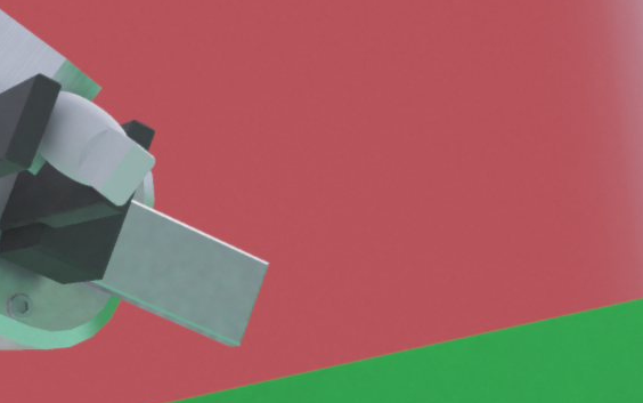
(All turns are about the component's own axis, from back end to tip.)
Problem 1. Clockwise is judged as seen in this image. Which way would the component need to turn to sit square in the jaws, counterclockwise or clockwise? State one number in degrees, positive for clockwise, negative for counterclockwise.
-13
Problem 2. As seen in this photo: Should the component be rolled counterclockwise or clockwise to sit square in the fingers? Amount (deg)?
Counterclockwise, 13°
